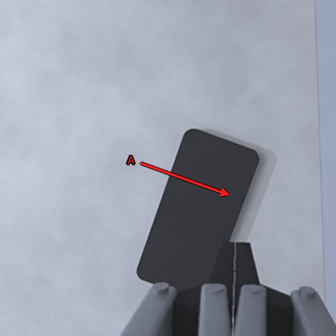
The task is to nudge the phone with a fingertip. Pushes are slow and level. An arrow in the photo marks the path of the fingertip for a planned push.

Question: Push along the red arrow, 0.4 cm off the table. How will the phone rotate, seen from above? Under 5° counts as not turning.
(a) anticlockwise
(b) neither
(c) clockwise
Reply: c
